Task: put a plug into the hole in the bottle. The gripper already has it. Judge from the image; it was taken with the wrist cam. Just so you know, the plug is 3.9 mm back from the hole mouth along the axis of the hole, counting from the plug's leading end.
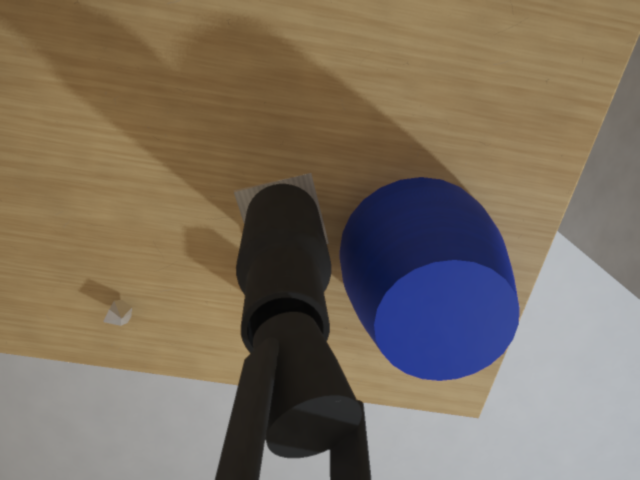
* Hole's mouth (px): (285, 330)
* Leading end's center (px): (285, 336)
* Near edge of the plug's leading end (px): (286, 312)
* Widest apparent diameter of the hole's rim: 77 px
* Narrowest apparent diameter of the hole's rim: 64 px
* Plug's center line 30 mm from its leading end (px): (307, 403)
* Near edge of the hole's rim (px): (284, 297)
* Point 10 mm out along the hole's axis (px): (286, 346)
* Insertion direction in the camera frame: [-0.09, -0.38, 0.92]
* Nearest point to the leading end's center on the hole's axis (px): (285, 336)
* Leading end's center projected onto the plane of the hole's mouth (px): (285, 330)
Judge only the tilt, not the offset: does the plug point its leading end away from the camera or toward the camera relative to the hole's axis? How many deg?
Toward, 12 degrees
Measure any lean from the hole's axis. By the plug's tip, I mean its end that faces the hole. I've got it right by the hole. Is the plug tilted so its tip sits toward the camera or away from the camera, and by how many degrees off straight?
Tip toward the camera, 12°
